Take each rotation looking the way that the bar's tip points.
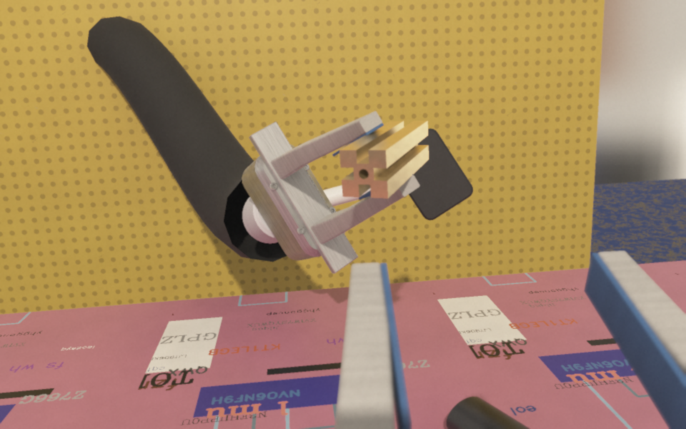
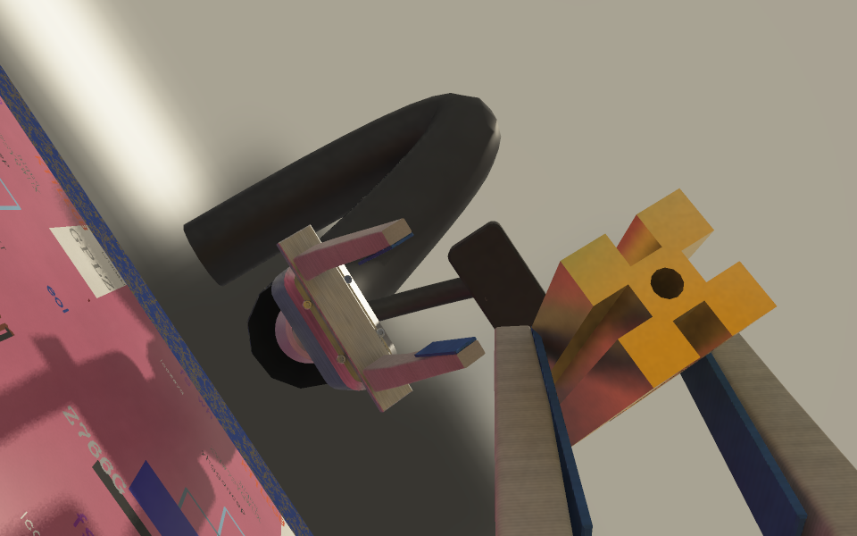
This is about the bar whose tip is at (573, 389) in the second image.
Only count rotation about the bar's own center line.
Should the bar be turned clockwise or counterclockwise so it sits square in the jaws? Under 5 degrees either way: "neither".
clockwise
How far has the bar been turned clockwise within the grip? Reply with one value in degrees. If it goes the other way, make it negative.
-29.3
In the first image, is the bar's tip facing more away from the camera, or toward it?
toward
